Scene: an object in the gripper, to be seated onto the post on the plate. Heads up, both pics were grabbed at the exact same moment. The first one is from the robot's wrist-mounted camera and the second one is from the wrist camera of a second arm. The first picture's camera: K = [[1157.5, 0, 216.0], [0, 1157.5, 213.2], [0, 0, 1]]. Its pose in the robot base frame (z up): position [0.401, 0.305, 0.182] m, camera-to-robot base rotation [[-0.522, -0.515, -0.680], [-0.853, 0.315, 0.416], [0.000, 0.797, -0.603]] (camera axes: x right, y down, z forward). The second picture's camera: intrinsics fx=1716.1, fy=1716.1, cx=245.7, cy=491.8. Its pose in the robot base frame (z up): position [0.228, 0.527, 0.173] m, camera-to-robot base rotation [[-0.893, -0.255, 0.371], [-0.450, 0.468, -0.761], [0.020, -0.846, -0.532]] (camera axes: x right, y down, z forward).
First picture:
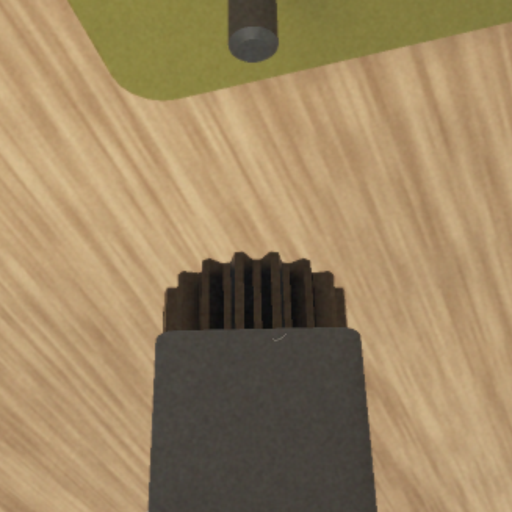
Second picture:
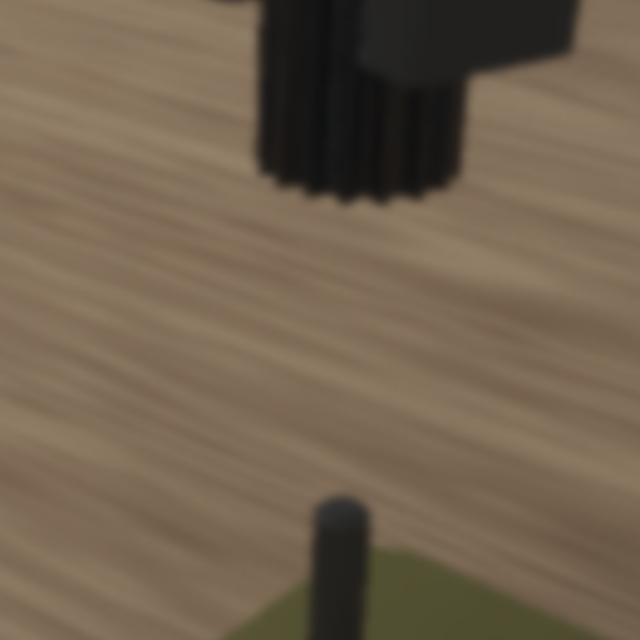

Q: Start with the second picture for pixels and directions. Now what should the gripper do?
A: It's lined up and straight, so guide it straight on.

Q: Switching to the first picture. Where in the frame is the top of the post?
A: x=253, y=50

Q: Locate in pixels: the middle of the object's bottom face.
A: x=254, y=303

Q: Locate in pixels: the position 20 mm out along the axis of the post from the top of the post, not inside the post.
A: x=256, y=155

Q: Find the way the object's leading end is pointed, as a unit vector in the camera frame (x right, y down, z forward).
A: [0.00, -0.80, 0.61]

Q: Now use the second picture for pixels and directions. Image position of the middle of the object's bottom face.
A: x=358, y=166

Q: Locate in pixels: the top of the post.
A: x=343, y=504

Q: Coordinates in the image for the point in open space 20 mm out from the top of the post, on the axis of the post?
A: x=351, y=359

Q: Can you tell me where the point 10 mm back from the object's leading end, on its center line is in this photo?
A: x=363, y=76

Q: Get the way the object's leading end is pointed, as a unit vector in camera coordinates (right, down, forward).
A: [-0.02, 0.85, 0.53]

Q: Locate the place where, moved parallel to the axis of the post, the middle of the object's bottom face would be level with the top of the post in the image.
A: x=338, y=506

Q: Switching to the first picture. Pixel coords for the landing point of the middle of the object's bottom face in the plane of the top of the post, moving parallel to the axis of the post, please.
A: x=248, y=51

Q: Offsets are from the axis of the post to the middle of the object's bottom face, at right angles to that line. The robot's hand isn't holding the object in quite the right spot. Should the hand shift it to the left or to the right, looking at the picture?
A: It should shift it to the right.

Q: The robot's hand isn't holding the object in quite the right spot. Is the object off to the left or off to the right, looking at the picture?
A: It's off to the left.
